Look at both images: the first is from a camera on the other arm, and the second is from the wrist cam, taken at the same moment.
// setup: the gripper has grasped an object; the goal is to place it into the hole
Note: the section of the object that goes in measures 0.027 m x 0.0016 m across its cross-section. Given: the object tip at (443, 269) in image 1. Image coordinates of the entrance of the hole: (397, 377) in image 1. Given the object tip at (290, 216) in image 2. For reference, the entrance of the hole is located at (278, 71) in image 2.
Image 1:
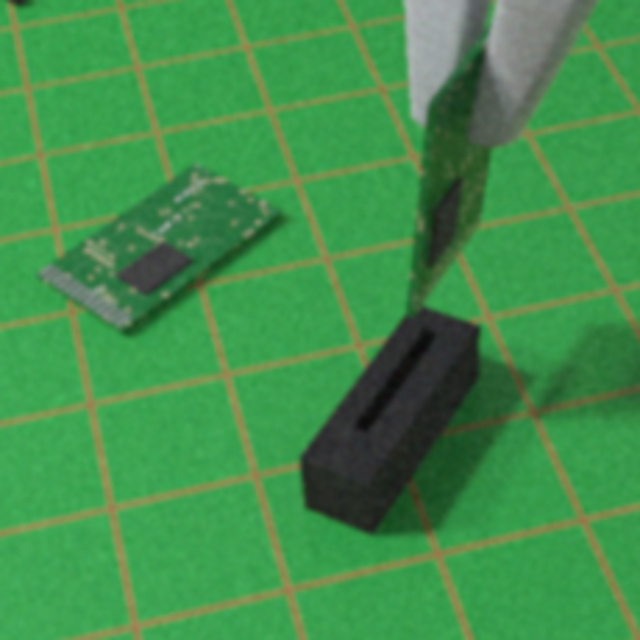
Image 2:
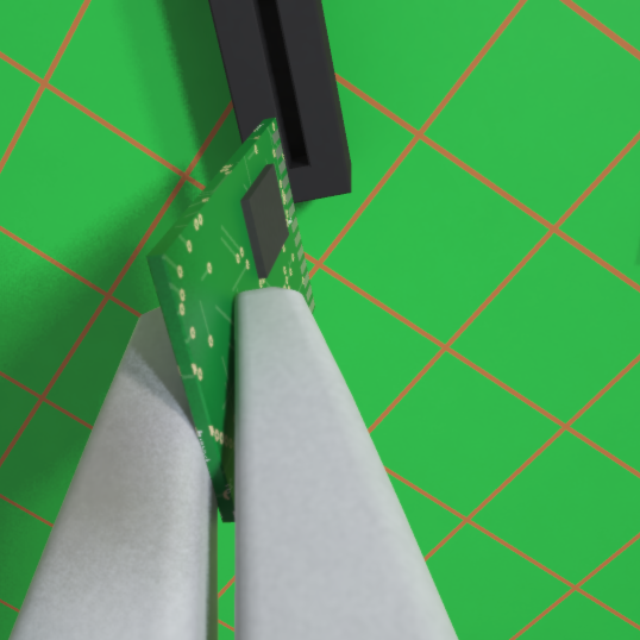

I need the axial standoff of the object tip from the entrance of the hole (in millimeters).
13.2
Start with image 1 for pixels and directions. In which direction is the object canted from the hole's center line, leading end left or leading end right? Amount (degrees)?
5° left
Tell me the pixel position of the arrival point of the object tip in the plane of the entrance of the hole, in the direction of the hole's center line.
(443, 321)
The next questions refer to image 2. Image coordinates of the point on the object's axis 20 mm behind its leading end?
(260, 274)
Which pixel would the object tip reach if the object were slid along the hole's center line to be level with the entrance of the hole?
(296, 186)
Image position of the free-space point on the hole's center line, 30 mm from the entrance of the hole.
(257, 123)
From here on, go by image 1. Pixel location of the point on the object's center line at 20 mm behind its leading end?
(454, 187)
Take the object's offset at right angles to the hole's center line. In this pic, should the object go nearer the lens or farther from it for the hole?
Nearer
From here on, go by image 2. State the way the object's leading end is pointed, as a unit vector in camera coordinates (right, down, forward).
[0.24, -0.44, 0.87]
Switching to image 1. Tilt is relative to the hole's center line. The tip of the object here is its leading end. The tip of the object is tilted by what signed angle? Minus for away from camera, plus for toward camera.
-4°
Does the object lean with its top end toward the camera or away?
toward
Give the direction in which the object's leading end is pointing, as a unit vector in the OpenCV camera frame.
[-0.04, 0.58, 0.81]
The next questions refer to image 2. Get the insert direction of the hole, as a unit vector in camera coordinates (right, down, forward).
[0.13, -0.45, 0.88]
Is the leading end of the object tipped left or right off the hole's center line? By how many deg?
6° right
